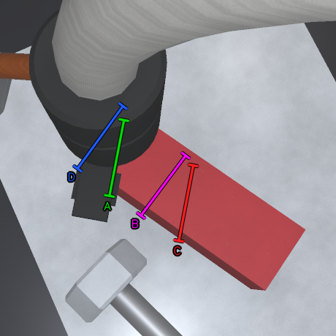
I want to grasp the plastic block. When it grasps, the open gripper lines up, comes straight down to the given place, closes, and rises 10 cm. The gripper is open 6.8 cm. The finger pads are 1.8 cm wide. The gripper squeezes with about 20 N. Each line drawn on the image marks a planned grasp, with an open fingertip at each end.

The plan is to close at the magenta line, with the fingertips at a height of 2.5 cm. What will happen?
It's held firmly, and lifts cleanly.
